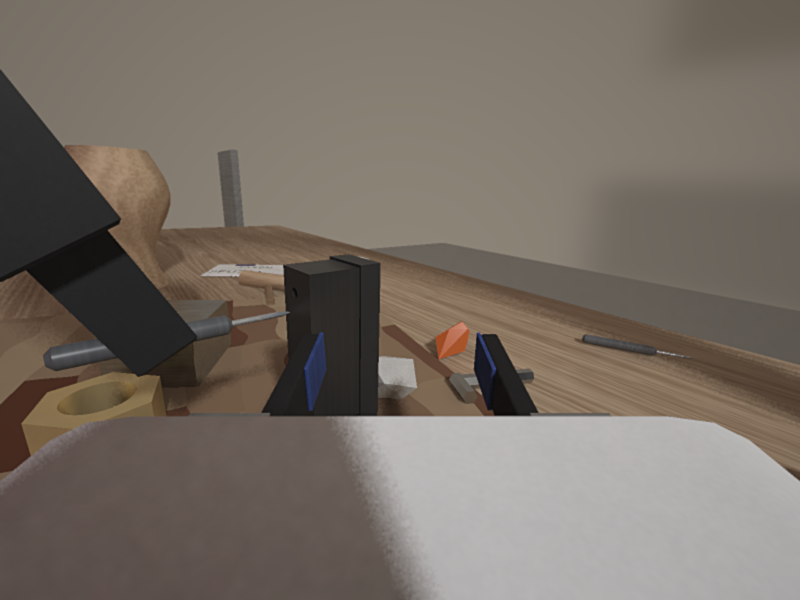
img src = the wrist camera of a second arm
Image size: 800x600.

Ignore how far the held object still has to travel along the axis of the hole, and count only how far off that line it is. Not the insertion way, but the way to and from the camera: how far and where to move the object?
7 mm closer to the camera
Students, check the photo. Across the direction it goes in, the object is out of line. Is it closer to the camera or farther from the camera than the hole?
Farther
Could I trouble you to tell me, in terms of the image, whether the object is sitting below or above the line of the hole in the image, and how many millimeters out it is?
Below, 6 mm
